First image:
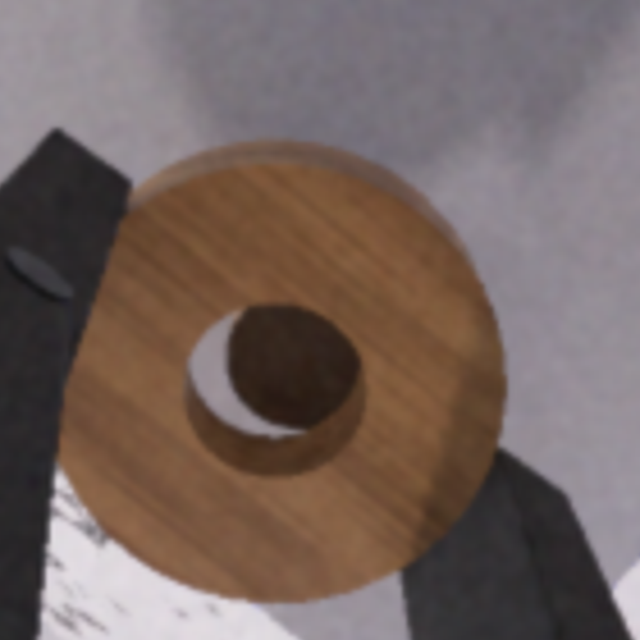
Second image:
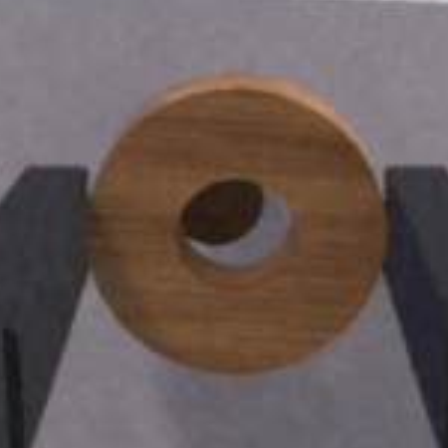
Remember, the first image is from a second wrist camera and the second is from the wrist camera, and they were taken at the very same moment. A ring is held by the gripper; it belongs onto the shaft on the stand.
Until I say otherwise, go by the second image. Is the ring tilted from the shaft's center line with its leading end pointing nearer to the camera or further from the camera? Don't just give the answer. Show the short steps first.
If it were straight, the ring would be seen about 22° from end-on
It's seen about 18° from end-on
Its rear end leans 22 - 18 = 4° nearer to the camera, so its leading end points further from the camera
=> Further

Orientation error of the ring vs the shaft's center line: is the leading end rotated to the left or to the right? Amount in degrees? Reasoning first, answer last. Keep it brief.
Leading end at (235, 211)
10 mm back along its center line: (235, 234)
If it were straight, that would be at (242, 239)
The difference has a component of 5.6 px to the left
At about 7.74 px/mm, that's 5.6 / 7.74 = 0.7 mm
Its rear end leans asin(0.7 / 10) = 4° that way, so its leading end points to the right
=> Right, 4 degrees
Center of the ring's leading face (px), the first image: (275, 354)
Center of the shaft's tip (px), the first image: (298, 358)
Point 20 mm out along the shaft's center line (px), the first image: (293, 407)
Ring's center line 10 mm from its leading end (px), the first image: (275, 389)
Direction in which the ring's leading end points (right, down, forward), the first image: [0.00, -0.30, 0.95]
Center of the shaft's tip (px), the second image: (216, 201)
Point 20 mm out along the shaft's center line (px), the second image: (227, 258)
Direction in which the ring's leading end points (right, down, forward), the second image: [0.00, -0.30, 0.95]
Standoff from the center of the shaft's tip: 4.3 mm
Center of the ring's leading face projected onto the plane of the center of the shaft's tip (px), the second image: (233, 200)
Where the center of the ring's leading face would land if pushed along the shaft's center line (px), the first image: (276, 344)
